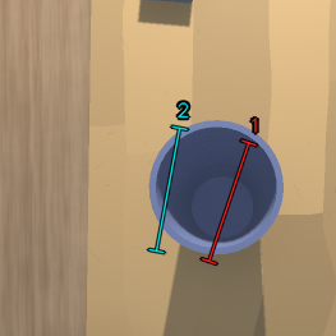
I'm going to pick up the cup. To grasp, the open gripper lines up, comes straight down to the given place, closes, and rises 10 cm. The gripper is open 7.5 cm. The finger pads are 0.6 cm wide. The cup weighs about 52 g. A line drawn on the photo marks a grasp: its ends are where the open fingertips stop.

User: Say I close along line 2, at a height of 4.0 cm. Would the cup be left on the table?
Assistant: Yes
